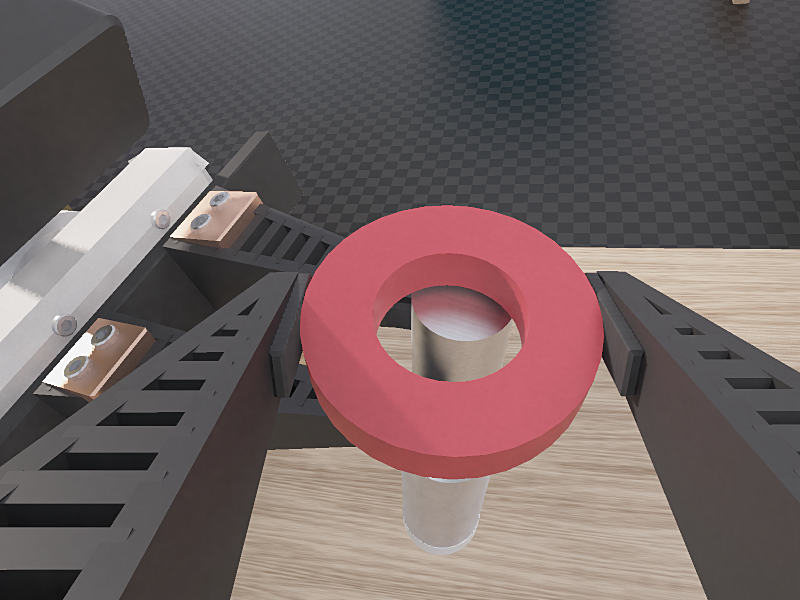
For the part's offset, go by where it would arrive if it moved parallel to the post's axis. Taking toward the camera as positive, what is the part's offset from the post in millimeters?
9.3 mm

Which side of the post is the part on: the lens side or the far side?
the lens side

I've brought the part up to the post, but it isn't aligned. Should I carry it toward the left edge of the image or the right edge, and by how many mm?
The right edge, 1.6 mm
